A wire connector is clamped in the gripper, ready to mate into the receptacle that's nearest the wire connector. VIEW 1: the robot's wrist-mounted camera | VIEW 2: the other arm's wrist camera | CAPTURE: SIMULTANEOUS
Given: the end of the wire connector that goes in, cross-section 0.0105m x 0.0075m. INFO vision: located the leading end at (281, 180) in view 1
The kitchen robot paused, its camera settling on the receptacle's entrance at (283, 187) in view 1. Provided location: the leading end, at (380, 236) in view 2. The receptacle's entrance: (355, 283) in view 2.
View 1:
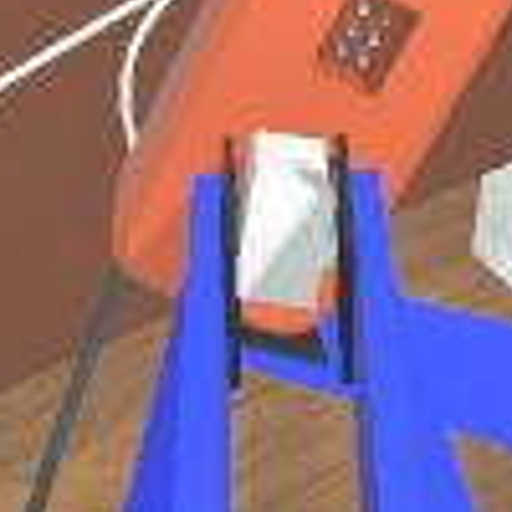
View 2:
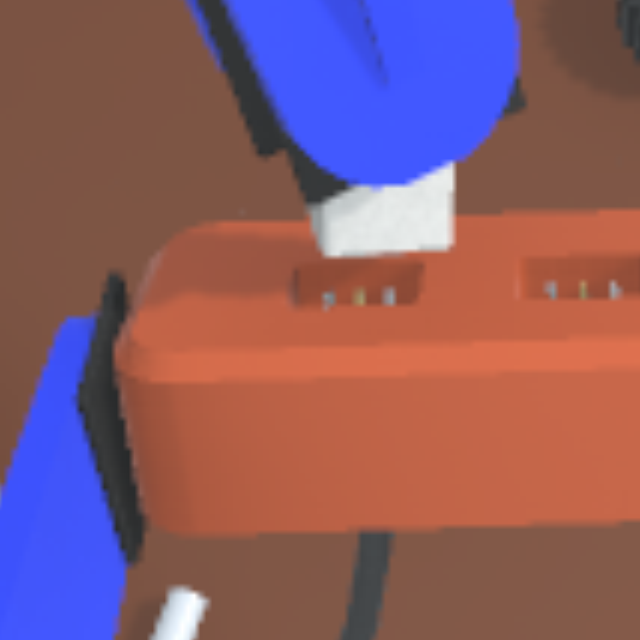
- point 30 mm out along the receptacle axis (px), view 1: (290, 343)
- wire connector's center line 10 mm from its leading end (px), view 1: (282, 220)
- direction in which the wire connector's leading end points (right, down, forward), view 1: [-0.03, -0.43, 0.90]
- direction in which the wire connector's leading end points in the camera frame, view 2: [-0.06, 0.87, 0.48]
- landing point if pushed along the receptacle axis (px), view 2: (384, 274)
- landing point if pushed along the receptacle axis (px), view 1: (280, 165)
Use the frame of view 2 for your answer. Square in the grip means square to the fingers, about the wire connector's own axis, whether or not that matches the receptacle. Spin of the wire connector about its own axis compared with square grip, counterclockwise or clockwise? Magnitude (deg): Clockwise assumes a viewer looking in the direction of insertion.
11 degrees clockwise
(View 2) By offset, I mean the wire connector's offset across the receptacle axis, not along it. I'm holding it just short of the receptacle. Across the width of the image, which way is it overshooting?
To the right.
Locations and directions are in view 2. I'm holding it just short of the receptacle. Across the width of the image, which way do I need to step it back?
To the left.
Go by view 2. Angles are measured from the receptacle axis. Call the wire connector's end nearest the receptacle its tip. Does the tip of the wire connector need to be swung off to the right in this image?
Yes.
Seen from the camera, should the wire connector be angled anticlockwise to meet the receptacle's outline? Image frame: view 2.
No
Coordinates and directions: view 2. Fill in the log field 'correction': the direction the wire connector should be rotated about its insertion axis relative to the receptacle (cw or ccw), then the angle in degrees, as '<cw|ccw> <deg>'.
cw 16
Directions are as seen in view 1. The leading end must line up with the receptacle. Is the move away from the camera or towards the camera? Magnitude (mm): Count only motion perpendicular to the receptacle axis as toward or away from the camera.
3 mm away
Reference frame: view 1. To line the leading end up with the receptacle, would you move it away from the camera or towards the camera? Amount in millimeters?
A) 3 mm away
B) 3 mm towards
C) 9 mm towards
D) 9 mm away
A
